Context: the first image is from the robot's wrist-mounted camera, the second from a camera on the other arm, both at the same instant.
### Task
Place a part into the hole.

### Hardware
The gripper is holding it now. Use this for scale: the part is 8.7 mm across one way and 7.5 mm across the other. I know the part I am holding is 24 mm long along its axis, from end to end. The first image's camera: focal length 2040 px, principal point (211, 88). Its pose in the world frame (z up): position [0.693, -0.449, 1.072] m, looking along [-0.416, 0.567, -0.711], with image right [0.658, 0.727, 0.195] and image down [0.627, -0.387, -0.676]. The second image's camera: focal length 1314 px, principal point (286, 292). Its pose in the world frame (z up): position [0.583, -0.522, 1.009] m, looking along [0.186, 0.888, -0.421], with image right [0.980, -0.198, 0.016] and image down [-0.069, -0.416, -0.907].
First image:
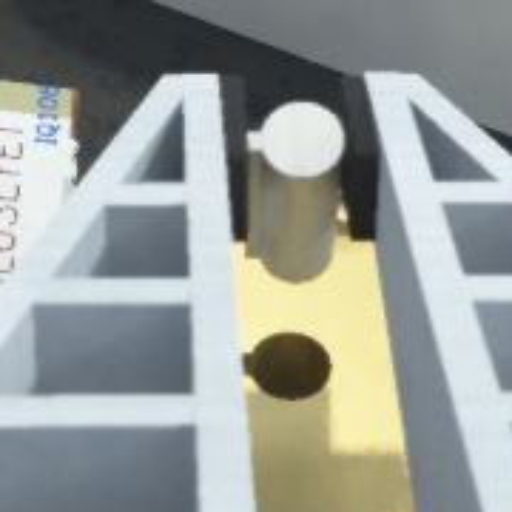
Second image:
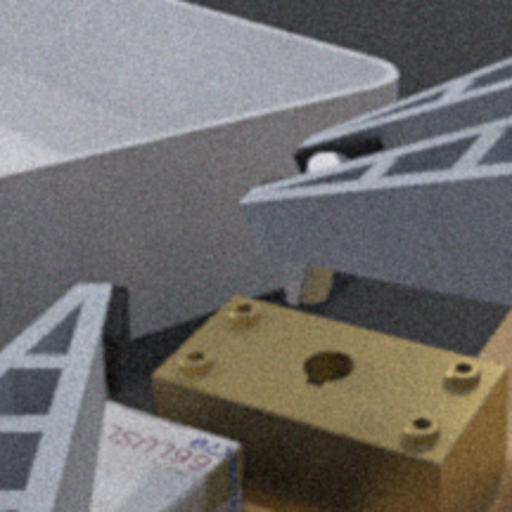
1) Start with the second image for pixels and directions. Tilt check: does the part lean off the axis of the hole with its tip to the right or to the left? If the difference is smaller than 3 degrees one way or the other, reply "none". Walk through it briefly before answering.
Tip at (306, 287)
10 mm back along its center line: (316, 240)
If it were straight, that would be at (301, 233)
The difference has a component of 14.4 px to the right
At about 6.48 px/mm, that's 14.4 / 6.48 = 2.2 mm
Its rear end leans asin(2.2 / 10) = 13° that way, so its tip points to the left
Answer: left
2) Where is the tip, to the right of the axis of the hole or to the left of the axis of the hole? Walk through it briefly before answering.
Tip at (306, 287), hole at (328, 366)
Gap along the axis ≈ 14.8 mm
Pushed straight in, it lands at (311, 361)
Its miss has a component of 16.6 px to the left
Scale that way ≈ 6.07 px/mm
Offset = 16.6 / 6.07 = 2.7 mm
Answer: left
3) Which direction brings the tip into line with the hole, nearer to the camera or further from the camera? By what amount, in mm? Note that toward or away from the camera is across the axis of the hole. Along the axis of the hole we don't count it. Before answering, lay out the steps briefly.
The second image: tip at (306, 287), hole at (328, 366)
The first image: tip at (295, 248), hole at (290, 365)
Let g be the gap along the axis, d the offset away from the second image's camera, and s the offset to the right in the second image
s ≈ -2.7 mm
In the second image it looks 12.8 mm out along the axis: 0.8 g + 0.6 d = 12.8
In the first image it looks -0.3 mm across the axis (right is positive): 0.8 d + 0.6 s = -0.3
Solving: g = 14.8 mm, d = 1.6 mm
Answer: nearer, 1.6 mm
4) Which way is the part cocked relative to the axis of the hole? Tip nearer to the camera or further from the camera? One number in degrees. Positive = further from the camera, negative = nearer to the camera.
10
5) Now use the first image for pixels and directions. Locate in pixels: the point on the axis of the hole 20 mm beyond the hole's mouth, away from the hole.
(299, 240)
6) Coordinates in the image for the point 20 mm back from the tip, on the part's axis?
(300, 161)
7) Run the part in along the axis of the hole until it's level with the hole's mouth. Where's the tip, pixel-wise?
(289, 339)
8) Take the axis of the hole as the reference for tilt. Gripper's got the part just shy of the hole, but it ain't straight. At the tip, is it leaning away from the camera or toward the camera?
Away
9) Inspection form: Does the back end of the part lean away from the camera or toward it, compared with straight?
The back end leans 16° toward the camera.
